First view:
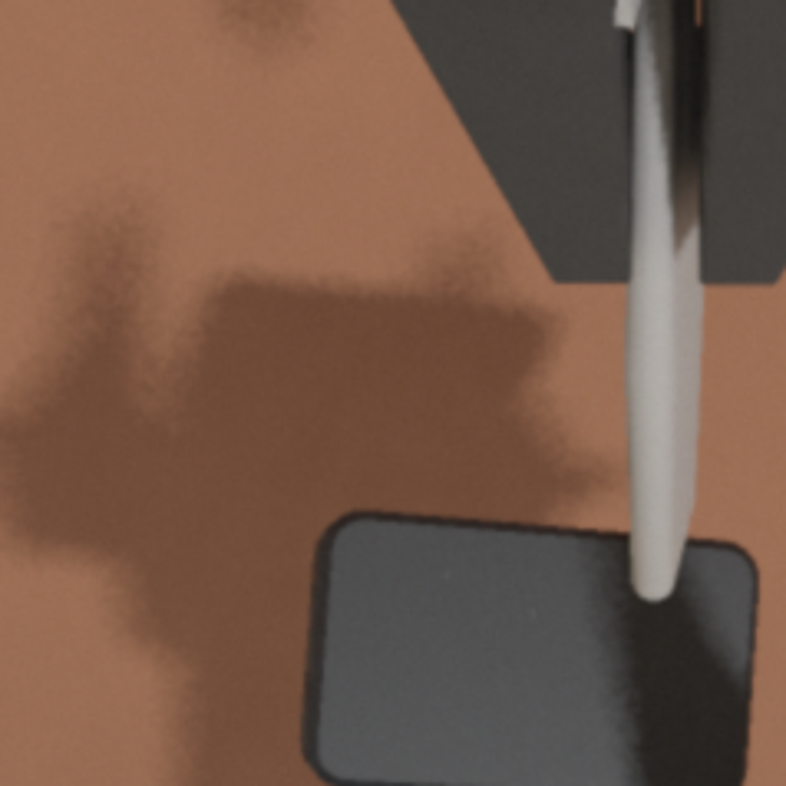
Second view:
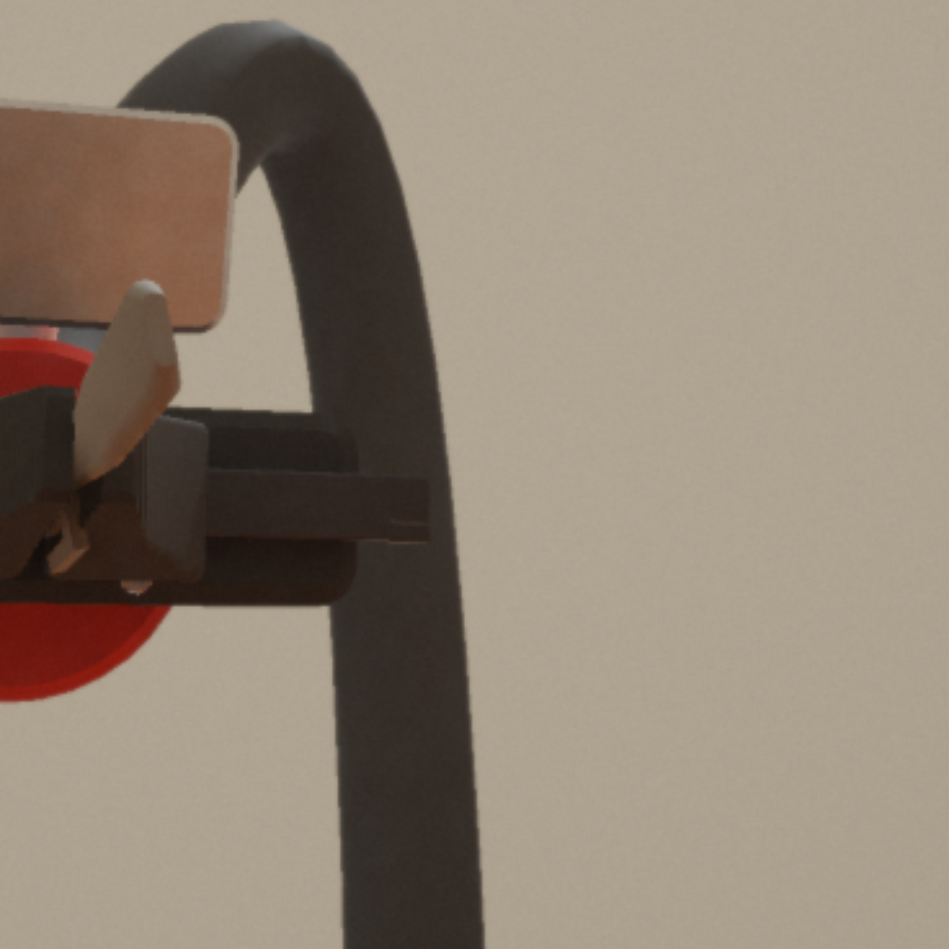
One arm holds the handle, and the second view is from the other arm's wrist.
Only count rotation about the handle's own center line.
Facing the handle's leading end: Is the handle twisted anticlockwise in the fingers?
yes
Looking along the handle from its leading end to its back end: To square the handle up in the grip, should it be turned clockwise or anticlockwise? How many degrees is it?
13° clockwise
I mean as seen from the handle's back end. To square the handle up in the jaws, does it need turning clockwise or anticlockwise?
anticlockwise
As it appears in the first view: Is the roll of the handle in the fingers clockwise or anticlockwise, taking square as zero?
clockwise
